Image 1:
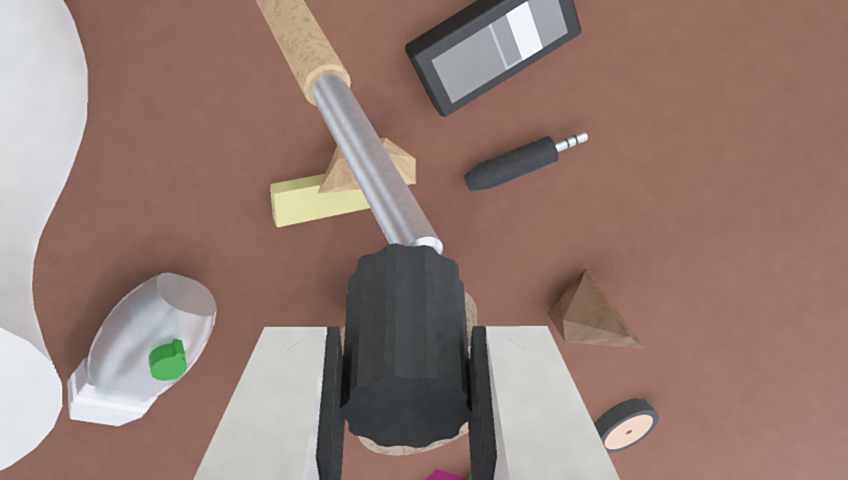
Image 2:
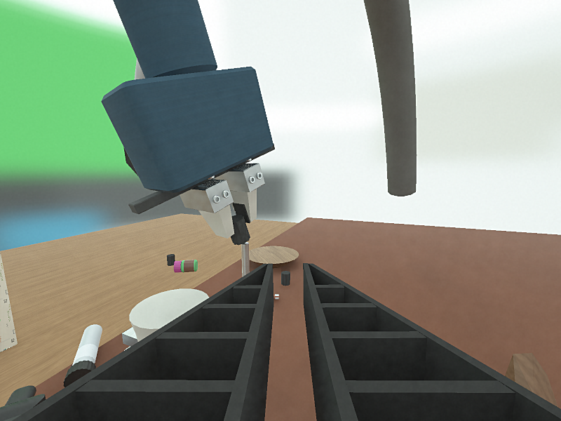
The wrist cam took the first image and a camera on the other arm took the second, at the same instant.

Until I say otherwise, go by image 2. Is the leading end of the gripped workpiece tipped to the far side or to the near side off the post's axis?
Far side
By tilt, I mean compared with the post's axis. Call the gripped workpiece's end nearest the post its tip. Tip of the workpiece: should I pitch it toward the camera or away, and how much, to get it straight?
Toward, 14°
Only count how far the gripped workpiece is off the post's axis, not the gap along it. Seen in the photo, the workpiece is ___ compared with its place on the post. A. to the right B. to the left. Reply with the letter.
B
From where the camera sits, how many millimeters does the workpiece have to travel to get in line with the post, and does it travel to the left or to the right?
2.8 mm, to the right
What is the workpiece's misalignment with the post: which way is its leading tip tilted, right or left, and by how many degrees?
Right, 15 degrees
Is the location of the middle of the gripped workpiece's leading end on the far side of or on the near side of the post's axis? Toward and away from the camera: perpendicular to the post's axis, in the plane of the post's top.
Near side
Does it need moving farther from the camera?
Yes.
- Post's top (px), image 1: (423, 258)
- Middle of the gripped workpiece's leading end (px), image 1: (405, 283)
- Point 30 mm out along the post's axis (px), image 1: (523, 438)
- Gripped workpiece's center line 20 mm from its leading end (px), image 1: (406, 413)
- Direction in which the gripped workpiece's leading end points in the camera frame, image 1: [-0.01, -0.71, 0.70]
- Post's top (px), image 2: (245, 242)
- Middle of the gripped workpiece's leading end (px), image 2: (241, 239)
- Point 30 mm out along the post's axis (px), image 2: (244, 207)
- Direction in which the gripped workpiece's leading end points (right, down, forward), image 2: [0.23, 0.88, 0.42]
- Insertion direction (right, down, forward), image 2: [0.00, 0.99, 0.15]
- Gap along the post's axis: 3.3 mm
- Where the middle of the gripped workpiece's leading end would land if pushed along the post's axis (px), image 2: (241, 243)
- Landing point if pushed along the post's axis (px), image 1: (397, 266)
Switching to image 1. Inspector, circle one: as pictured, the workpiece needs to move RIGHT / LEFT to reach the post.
Right
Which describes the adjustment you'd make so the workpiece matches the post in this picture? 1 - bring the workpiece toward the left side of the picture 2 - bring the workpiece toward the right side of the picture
2
